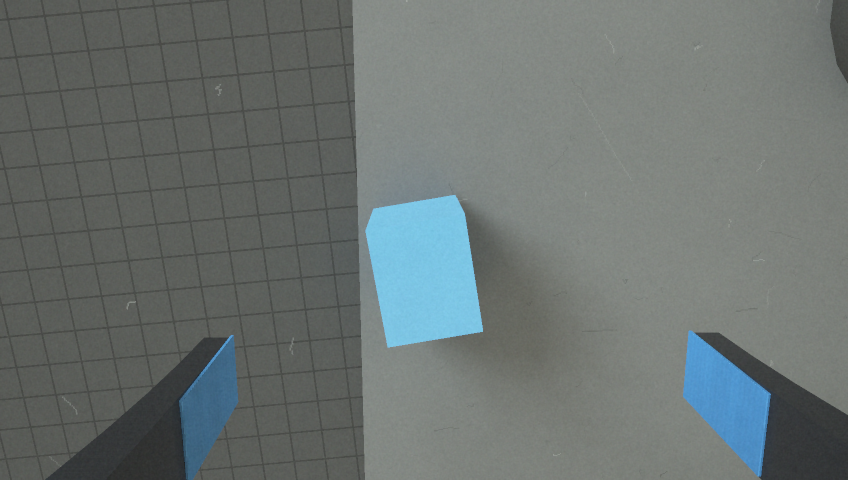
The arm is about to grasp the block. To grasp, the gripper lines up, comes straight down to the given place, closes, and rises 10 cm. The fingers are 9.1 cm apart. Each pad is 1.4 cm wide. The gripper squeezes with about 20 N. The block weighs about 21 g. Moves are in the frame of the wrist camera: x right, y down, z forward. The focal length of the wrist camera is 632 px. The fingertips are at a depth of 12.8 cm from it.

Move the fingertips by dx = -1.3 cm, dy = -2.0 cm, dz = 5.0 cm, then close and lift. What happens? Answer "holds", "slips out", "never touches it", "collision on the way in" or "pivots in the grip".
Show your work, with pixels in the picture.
Open fingertips: (244, 260) and (567, 257)
Their height above the table: 0.7 cm
Way in: clear.
The fingers overlap it by 2.6 cm from their tips.
Width at the pads: 2.5 cm
Once gripped, the pads press on it head-on.
Weight: about 21 g
Center of mass: (424, 265), 0.1 cm horizontally from the middle of where it's gripped
The pads can hold that.
Answer: holds
